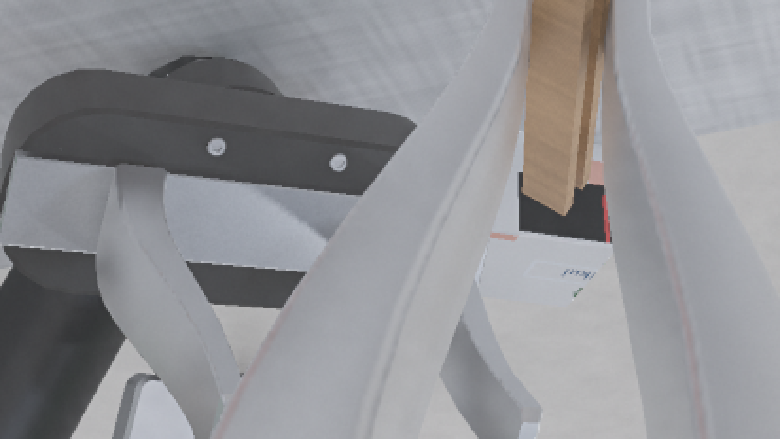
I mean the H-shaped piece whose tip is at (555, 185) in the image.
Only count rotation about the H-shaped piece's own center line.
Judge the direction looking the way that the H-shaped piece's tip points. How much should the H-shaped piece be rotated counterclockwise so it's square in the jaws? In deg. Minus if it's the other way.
+27

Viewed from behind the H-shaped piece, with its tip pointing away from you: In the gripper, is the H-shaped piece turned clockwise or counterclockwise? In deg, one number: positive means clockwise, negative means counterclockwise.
+27

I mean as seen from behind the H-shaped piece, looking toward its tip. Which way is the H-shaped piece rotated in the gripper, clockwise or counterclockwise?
clockwise

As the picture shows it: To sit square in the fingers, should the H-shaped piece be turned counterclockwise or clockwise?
counterclockwise
